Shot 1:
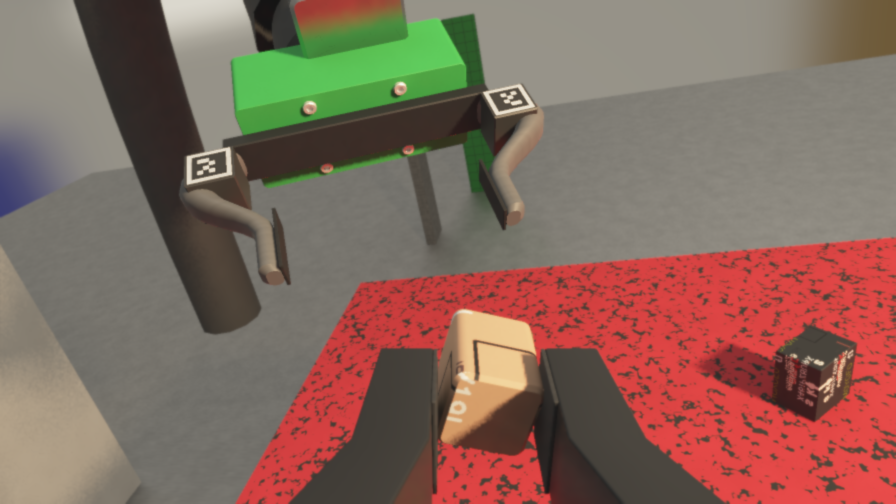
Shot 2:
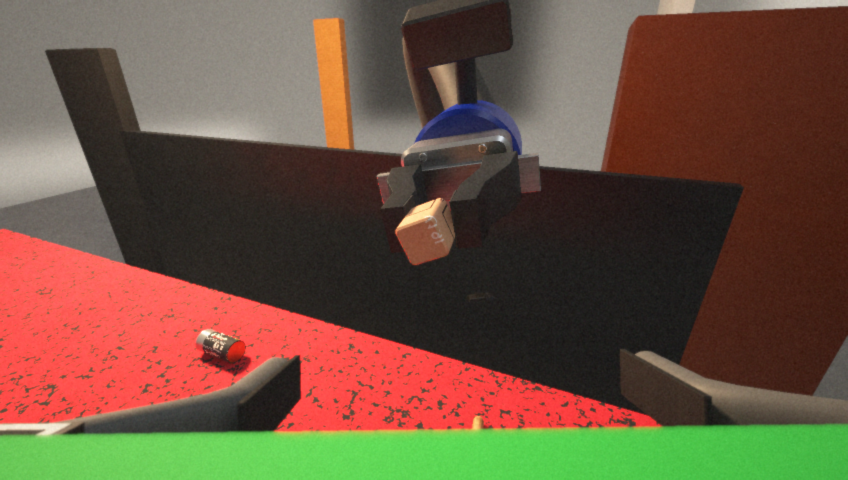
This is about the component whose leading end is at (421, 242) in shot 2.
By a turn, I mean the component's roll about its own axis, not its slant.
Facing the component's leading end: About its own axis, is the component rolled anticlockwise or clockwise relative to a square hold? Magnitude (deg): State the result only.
14° anticlockwise
